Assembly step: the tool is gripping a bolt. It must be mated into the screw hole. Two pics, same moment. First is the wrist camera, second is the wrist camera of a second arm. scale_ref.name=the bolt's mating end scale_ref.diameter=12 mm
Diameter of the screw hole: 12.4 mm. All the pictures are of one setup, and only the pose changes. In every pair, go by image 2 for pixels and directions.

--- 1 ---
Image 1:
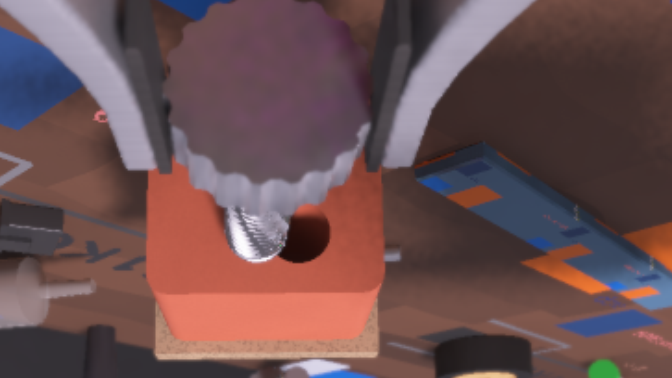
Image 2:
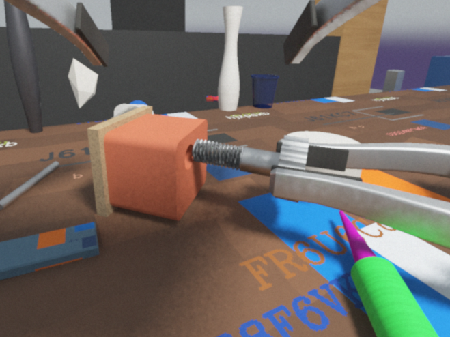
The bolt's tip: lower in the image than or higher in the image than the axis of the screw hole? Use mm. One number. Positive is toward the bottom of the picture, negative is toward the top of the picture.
-3.7

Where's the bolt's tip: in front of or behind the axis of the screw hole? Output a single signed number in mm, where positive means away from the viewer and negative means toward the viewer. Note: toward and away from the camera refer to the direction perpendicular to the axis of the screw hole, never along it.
7.2

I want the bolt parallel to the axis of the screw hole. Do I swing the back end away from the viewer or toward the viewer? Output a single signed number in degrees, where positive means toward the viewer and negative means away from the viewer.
-2

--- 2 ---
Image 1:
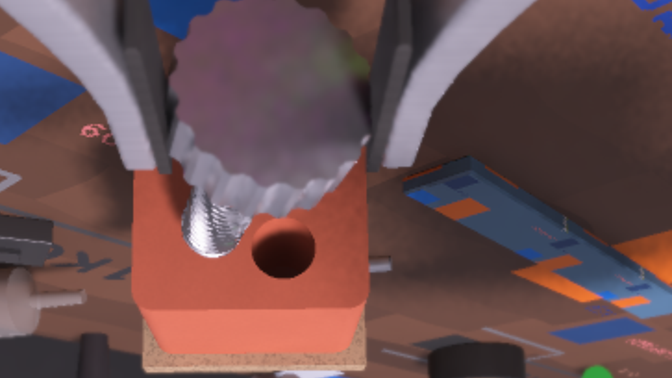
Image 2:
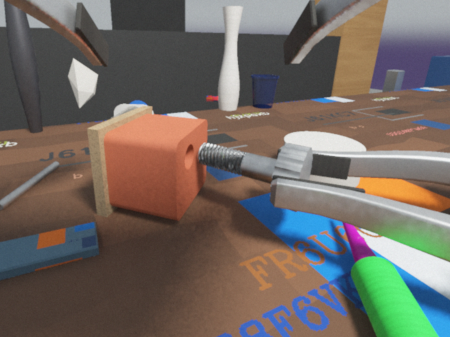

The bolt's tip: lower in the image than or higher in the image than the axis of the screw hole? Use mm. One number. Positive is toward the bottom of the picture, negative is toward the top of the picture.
-2.7

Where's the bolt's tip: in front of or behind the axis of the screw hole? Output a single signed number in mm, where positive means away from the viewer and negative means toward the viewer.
13.9

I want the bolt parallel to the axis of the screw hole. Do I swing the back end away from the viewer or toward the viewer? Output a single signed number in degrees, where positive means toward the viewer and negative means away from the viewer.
-12

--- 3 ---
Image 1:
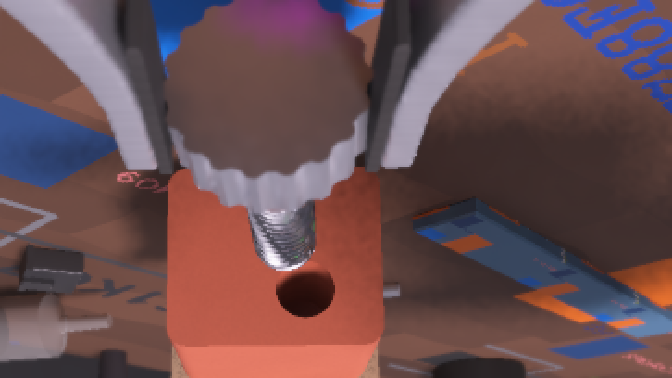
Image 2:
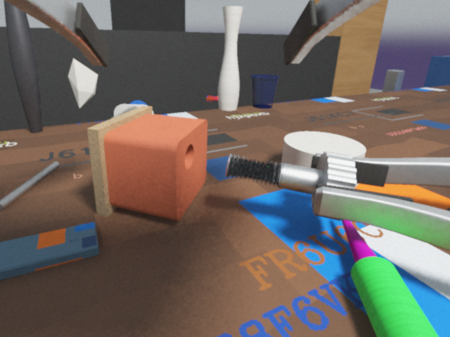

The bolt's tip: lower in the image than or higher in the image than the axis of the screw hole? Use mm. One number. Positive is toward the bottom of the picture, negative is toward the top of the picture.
1.2

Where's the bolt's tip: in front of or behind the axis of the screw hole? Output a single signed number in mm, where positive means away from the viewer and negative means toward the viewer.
5.5

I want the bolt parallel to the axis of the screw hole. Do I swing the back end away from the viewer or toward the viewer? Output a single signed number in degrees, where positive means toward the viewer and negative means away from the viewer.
5

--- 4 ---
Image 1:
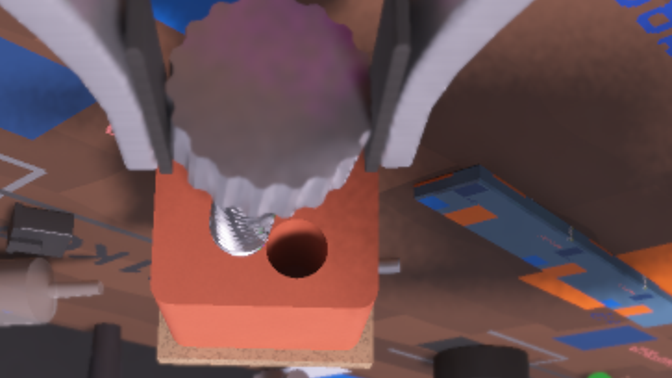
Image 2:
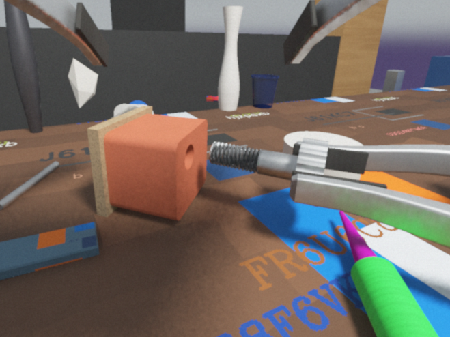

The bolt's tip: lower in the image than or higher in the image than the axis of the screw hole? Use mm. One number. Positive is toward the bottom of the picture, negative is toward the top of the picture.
-3.7

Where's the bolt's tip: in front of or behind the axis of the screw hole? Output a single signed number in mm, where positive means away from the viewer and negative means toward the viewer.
10.7

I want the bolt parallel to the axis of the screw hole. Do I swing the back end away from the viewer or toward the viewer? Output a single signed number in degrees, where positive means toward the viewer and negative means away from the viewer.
-7
